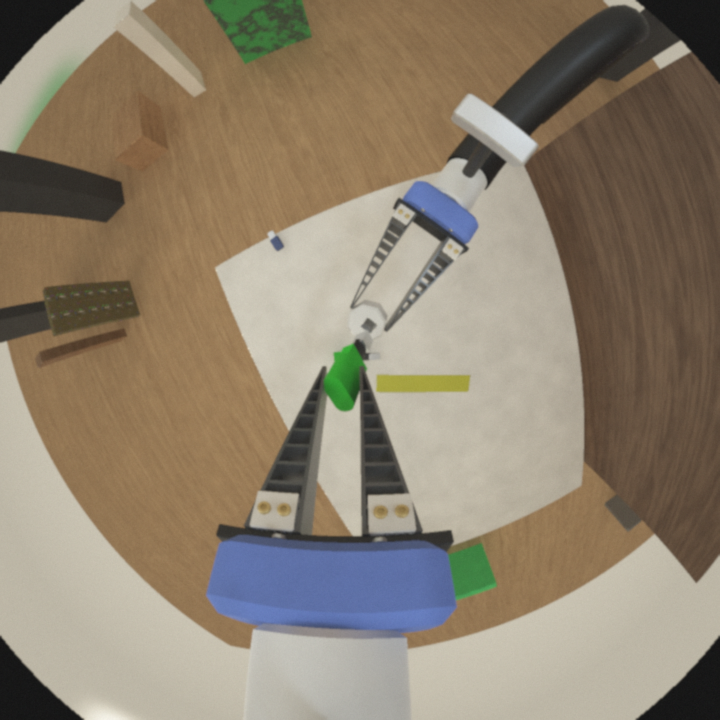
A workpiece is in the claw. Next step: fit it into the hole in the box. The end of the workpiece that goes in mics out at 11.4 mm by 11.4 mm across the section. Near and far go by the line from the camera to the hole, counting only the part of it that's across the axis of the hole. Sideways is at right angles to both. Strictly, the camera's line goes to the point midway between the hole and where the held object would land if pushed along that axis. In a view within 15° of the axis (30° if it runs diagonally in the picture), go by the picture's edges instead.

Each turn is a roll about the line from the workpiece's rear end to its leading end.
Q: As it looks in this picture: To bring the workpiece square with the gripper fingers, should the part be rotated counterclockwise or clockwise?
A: clockwise
